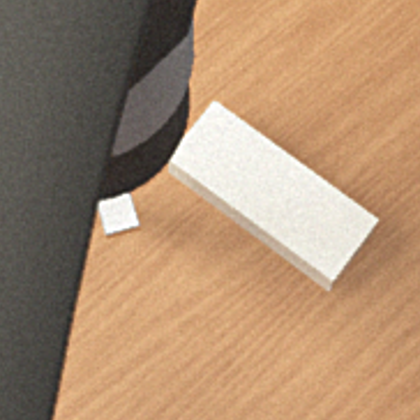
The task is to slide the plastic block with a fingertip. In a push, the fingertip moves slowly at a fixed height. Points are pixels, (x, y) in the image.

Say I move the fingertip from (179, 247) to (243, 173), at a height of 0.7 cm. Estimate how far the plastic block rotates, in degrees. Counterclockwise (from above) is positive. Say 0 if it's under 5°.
-24
